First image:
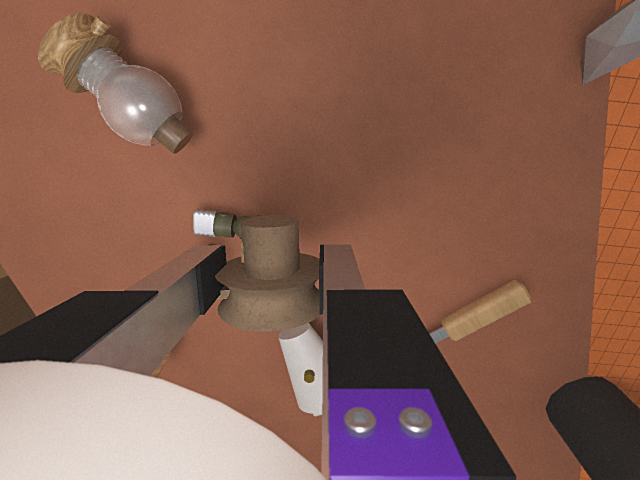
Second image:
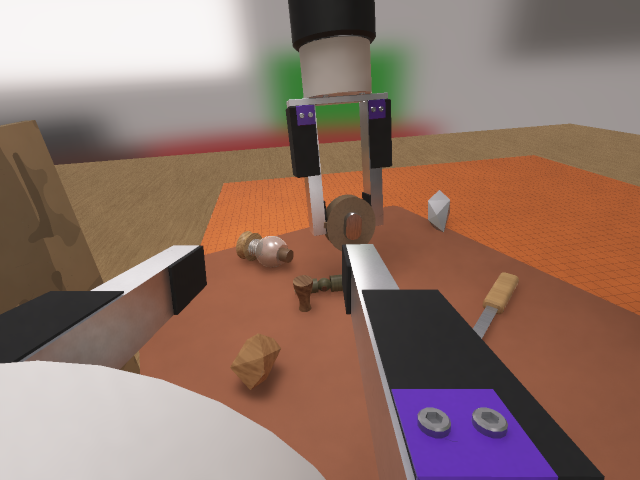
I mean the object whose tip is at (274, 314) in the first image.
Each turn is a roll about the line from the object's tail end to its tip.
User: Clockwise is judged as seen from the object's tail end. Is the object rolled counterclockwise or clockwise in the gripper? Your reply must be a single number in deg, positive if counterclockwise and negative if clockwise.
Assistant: 7
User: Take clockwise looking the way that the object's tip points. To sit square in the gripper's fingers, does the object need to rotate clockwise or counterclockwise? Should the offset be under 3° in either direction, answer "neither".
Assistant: Clockwise
